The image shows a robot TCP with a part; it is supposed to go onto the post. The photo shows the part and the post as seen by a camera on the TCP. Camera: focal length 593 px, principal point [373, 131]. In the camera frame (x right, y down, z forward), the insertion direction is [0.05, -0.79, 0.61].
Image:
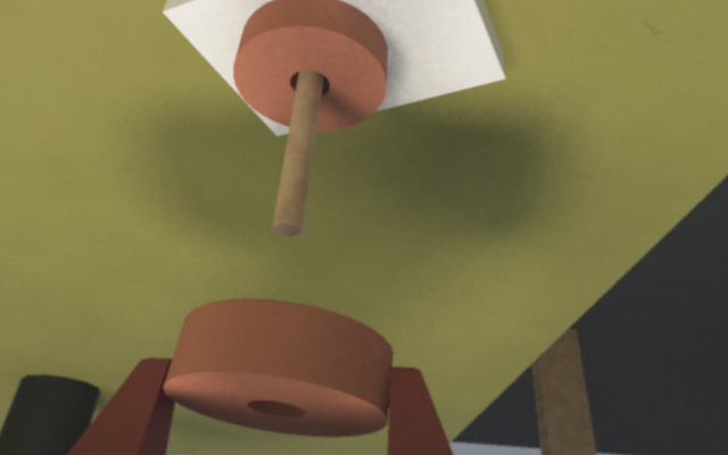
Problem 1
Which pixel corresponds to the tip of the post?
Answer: [287, 229]

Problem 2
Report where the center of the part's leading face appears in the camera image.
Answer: [289, 341]

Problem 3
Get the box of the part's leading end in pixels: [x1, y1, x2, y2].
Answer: [184, 298, 393, 375]

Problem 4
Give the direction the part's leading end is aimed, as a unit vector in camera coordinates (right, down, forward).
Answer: [0.11, -0.78, 0.62]

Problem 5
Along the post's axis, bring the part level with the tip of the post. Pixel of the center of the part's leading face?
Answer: [304, 229]

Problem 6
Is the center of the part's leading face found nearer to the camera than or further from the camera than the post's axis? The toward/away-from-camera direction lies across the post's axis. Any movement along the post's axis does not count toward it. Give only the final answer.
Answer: Nearer

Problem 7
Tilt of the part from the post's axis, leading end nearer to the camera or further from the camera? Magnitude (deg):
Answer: 0 degrees
